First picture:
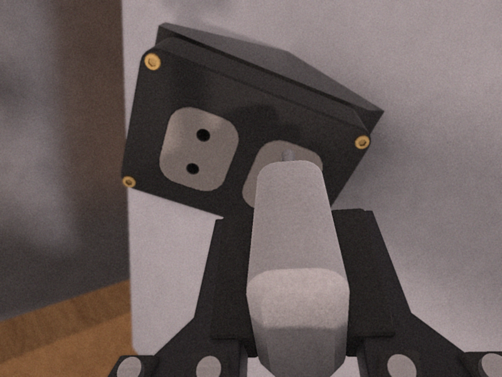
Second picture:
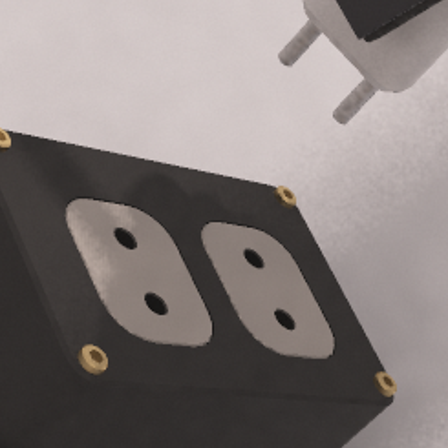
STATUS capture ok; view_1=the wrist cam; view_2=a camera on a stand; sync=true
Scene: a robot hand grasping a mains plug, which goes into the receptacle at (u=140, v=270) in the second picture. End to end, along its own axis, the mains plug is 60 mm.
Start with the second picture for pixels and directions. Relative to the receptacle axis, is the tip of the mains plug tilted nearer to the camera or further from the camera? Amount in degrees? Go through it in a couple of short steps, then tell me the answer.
If it were straight, the mains plug would be seen about 66° from end-on
It's seen about 65° from end-on
Its rear end leans 66 - 65 = 1° nearer to the camera, so its tip points further from the camera
Answer: 1° further
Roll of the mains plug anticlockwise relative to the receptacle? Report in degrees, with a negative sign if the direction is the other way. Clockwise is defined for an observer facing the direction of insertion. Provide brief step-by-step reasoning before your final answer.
Across its tip, its midline runs from (278, 54) to (344, 125)
Matched to the receptacle, that would run from (291, 55) to (331, 125)
So it's rolled about 27° anticlockwise
Answer: 27
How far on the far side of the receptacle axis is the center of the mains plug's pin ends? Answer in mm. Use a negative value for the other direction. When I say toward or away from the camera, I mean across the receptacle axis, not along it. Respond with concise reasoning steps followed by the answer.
The second picture: tip at (311, 90), receptacle at (140, 270)
The first picture: tip at (289, 179), receptacle at (197, 152)
Let g be the gap along the axis, d the offset away from the second picture's camera, and s the offset to the right in the second picture
s ≈ -0.5 mm
In the second picture it looks 58.6 mm out along the axis: 0.85 g + 0.53 d = 58.6
In the first picture it looks -3.0 mm out along the axis: 0.49 g - 0.56 d + 0.67 s = -3.0
Solving: g = 42.7 mm, d = 42.1 mm
Answer: 42.1
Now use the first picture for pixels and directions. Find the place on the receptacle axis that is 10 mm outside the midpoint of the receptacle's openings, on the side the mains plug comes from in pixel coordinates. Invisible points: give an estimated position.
(193, 162)
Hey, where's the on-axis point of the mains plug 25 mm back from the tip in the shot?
(292, 225)
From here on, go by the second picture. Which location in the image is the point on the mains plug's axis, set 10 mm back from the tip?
(337, 61)
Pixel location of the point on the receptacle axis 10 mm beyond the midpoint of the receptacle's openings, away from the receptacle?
(167, 243)
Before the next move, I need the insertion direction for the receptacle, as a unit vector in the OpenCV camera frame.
[-0.64, 0.63, 0.43]
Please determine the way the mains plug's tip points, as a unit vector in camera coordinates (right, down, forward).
[-0.62, 0.64, 0.45]
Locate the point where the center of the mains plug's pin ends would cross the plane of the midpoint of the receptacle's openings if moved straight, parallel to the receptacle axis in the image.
(201, 204)
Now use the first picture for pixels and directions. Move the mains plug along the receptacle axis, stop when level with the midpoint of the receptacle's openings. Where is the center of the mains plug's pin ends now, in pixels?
(284, 129)
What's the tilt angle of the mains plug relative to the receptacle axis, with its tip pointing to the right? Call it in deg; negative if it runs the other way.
2
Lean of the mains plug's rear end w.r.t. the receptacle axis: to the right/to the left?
left
